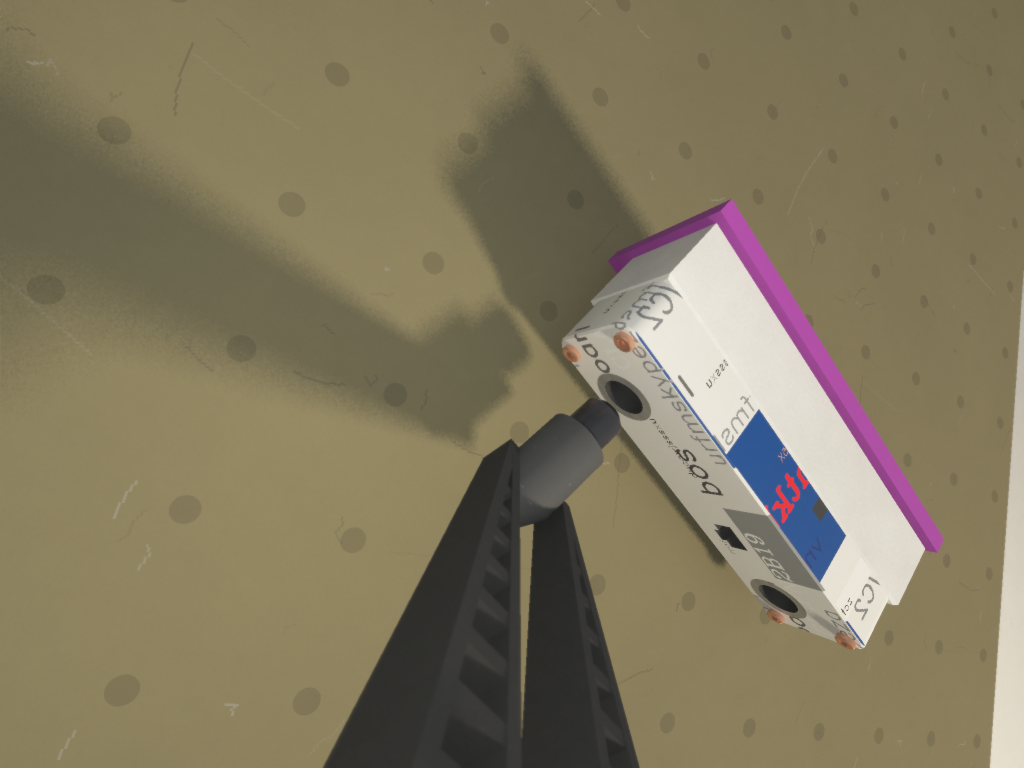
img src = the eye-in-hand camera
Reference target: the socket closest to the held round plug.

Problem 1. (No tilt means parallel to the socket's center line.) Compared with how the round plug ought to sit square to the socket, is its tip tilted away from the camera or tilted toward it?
Away from the camera
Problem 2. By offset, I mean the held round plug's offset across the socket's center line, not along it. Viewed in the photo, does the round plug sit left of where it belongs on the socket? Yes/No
Yes
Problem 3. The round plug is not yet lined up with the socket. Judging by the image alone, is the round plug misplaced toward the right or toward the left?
Toward the left
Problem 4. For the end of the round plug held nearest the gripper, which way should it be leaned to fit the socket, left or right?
right
